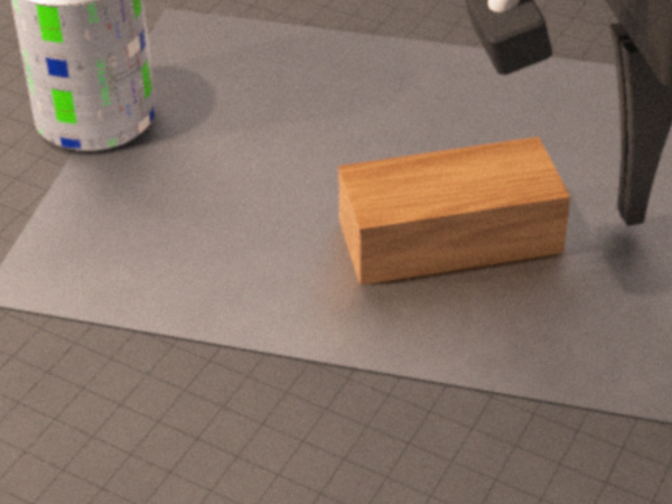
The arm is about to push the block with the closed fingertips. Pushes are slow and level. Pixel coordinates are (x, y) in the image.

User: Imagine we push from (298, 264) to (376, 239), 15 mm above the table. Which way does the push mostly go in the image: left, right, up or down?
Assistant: right

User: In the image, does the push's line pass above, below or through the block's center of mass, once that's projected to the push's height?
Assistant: Through it

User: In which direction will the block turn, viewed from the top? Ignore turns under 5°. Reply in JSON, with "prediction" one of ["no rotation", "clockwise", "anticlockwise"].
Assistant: {"prediction": "no rotation"}
